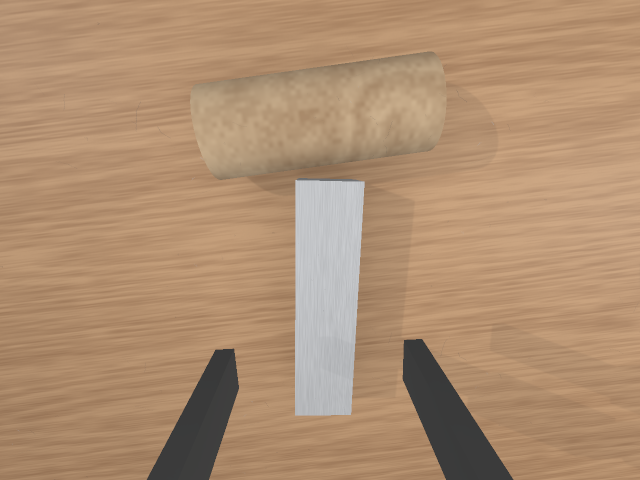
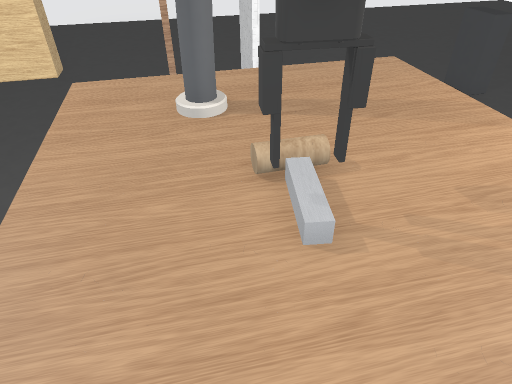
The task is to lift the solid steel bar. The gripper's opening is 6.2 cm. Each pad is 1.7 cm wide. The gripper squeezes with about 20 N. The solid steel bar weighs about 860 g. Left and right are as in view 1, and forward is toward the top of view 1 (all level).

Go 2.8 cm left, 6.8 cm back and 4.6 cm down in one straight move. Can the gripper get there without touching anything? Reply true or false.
false
